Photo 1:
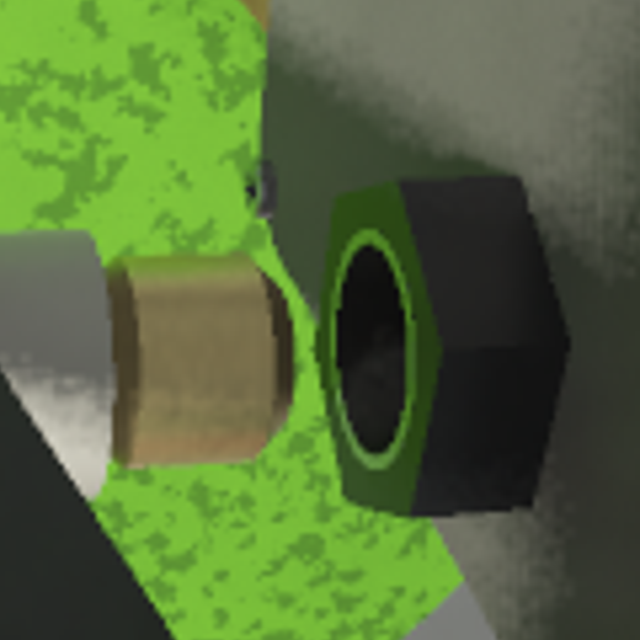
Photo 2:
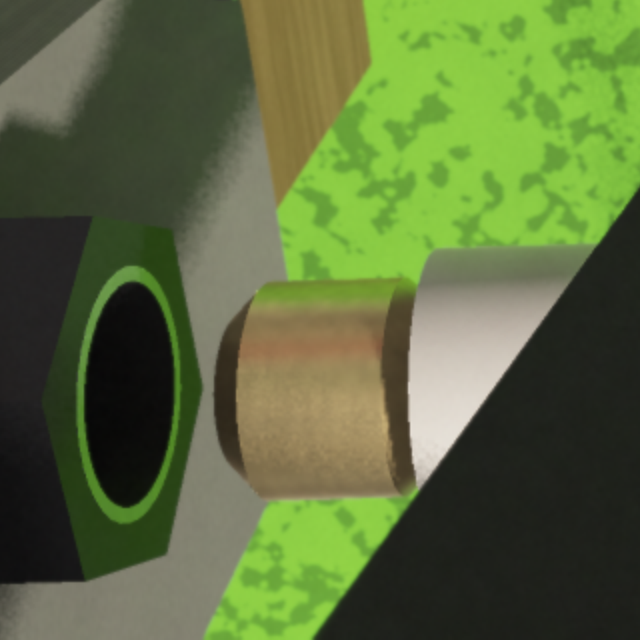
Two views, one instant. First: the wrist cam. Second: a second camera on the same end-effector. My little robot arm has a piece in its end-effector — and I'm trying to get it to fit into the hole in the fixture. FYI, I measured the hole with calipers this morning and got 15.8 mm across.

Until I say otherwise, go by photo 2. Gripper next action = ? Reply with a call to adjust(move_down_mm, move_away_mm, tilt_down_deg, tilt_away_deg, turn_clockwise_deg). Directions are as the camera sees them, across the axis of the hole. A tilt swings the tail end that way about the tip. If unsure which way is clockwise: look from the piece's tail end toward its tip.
adjust(-0.1, 0.1, 0, 0, 0)
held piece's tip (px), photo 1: (274, 355)
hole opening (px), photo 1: (370, 349)
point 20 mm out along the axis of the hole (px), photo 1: (109, 362)
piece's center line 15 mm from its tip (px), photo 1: (73, 364)
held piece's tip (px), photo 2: (240, 391)
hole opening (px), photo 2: (131, 393)
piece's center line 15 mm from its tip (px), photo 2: (455, 384)
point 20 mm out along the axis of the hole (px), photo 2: (417, 385)
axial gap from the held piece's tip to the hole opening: 8 mm
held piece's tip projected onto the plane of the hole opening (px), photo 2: (131, 394)
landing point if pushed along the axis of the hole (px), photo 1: (371, 350)

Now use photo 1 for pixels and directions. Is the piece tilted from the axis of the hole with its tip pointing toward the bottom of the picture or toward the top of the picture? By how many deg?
down, 0.1°
